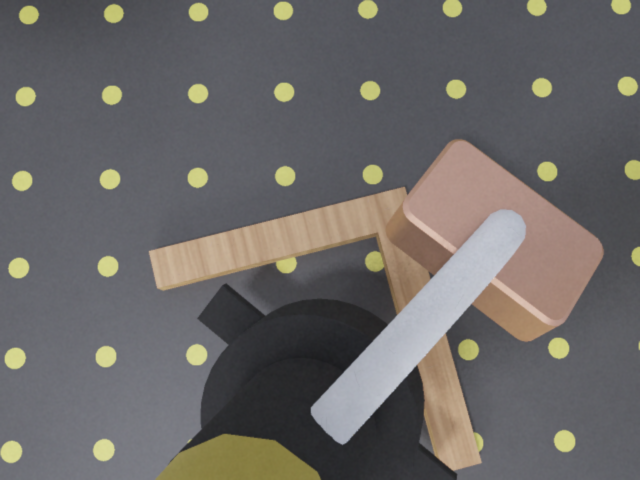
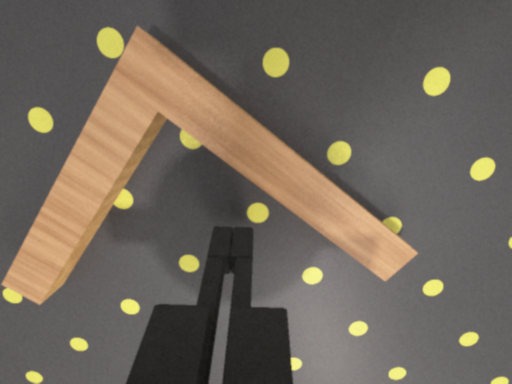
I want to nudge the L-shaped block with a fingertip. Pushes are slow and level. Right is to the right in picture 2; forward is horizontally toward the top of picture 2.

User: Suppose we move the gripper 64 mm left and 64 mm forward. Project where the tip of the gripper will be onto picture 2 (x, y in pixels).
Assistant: (57, 81)

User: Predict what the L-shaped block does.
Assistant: It slides along with almost no turn.
